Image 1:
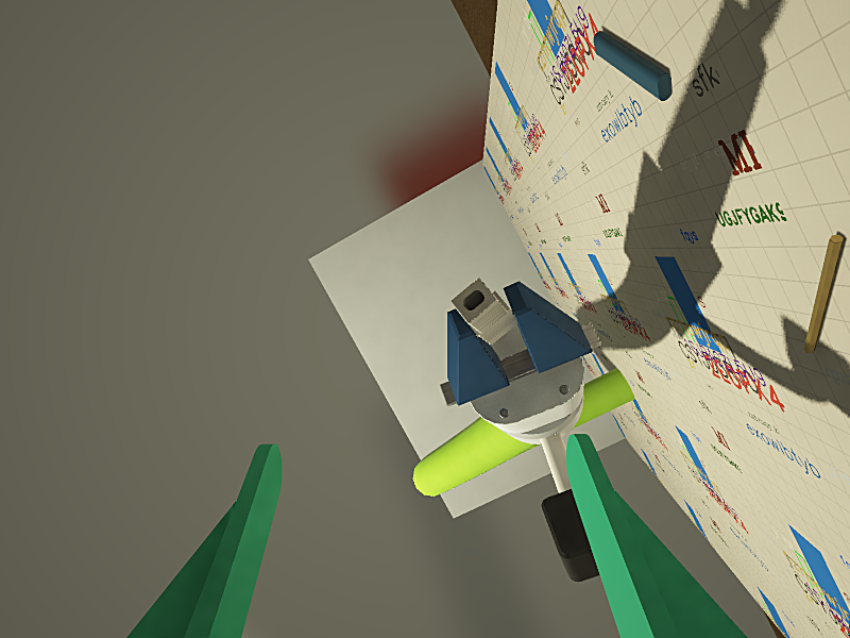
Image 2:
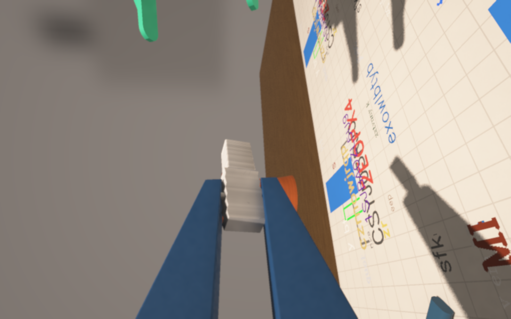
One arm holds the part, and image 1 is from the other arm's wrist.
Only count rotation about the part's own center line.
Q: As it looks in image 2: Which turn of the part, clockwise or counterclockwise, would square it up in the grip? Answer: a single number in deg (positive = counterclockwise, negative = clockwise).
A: 16
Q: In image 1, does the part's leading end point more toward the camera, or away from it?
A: Toward
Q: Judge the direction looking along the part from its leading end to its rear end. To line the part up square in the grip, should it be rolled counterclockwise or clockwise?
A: Clockwise
